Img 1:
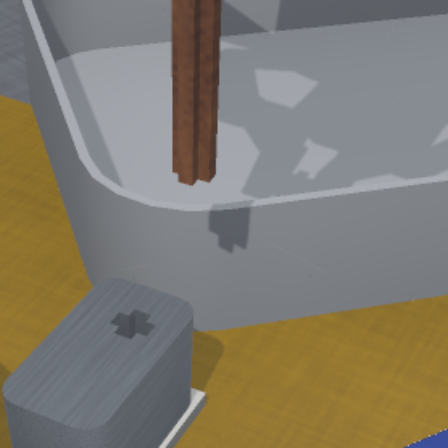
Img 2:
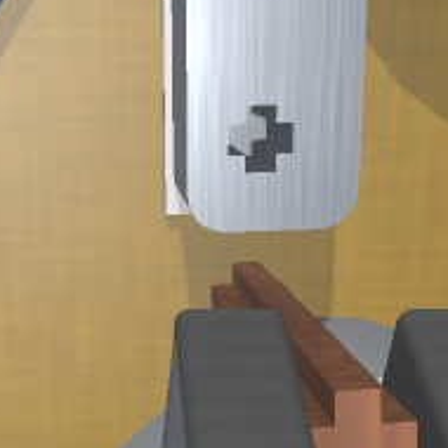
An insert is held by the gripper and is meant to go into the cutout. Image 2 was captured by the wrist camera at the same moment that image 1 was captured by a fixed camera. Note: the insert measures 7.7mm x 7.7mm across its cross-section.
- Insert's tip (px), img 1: (194, 173)
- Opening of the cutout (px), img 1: (132, 324)
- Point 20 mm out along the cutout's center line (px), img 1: (130, 239)
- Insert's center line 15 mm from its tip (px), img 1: (195, 96)
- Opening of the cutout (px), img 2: (260, 139)
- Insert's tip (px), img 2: (245, 295)
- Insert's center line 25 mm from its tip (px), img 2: (286, 350)
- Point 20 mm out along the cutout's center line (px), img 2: (288, 153)
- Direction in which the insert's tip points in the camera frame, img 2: [0.00, -0.27, 0.96]
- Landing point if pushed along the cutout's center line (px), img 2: (216, 249)
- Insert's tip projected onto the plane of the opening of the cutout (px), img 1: (190, 293)

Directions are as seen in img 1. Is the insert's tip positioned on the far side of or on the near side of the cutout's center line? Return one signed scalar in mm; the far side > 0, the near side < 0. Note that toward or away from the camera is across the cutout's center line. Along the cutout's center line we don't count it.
+10.2

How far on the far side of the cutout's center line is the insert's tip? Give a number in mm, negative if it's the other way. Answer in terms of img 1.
+10.2

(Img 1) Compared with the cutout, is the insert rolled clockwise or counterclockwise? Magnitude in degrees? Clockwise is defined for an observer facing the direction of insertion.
Counterclockwise, 2 deg

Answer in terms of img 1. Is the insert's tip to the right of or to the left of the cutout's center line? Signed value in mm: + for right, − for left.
+12.2

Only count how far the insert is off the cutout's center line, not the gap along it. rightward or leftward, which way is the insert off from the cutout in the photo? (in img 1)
rightward

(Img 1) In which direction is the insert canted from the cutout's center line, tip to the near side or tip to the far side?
Far side

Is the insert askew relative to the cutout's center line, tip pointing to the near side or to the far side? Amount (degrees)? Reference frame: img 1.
Far side, 2 deg
